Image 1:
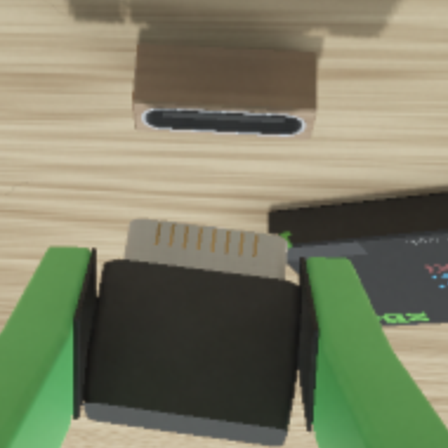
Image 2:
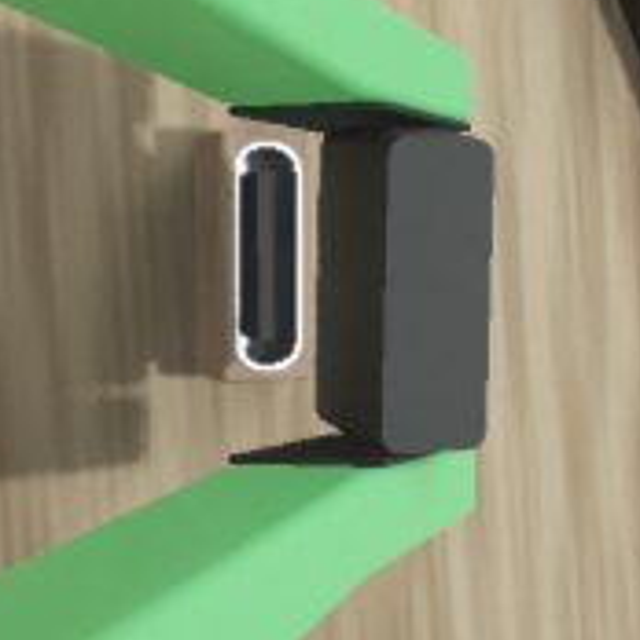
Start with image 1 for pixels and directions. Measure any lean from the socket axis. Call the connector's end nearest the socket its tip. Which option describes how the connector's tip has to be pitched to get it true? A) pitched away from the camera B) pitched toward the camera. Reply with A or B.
B
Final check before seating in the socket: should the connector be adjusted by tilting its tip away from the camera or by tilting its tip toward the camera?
It should be adjusted by tilting its tip 4° toward the camera.
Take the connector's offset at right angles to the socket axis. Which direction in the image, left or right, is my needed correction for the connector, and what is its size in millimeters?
Right, 1.4 mm
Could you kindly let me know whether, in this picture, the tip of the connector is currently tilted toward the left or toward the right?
The tip is tilted toward the right.
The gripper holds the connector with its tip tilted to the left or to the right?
The tip is tilted to the right.
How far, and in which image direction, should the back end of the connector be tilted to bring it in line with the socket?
4° to the right
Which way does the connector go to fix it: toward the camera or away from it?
Toward the camera, 2.0 mm.
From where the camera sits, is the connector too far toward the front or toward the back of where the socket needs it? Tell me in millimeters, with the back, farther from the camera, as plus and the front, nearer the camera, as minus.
+2.0 mm
